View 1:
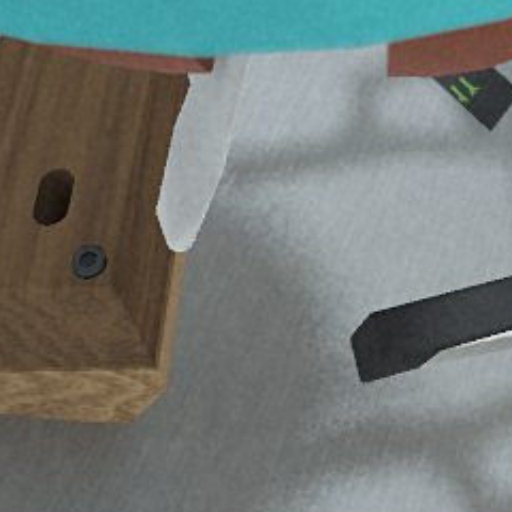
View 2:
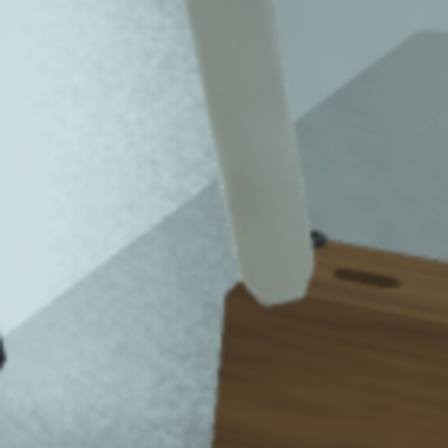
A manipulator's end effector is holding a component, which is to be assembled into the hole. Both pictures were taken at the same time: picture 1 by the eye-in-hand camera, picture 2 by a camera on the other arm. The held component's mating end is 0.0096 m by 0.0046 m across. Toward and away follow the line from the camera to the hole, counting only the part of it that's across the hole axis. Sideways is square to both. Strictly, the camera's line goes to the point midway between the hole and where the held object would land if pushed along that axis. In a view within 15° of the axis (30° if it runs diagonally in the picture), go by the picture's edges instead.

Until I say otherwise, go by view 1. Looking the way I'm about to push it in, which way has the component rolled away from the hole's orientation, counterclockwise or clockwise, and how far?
Counterclockwise, 26°.
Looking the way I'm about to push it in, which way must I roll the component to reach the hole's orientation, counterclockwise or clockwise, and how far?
Clockwise, 26°.
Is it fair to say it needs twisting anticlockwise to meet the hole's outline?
No
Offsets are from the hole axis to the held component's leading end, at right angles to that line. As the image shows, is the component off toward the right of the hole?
Yes
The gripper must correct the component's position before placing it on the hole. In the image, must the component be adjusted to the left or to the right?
To the left
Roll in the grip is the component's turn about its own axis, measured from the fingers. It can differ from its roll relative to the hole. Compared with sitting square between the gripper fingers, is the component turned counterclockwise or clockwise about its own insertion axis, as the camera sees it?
Counterclockwise
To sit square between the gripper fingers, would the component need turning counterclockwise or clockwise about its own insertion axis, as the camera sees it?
Clockwise
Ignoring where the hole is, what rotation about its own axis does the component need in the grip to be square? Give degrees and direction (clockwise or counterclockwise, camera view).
24° clockwise
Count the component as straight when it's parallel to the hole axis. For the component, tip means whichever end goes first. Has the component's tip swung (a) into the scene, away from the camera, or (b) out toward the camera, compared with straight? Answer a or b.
a
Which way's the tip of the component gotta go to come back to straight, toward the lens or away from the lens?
Toward
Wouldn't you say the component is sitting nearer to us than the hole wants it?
Yes
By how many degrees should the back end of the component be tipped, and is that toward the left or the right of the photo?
6°, toward the left.
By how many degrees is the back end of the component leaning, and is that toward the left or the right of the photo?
6°, toward the right.
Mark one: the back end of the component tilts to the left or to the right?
right
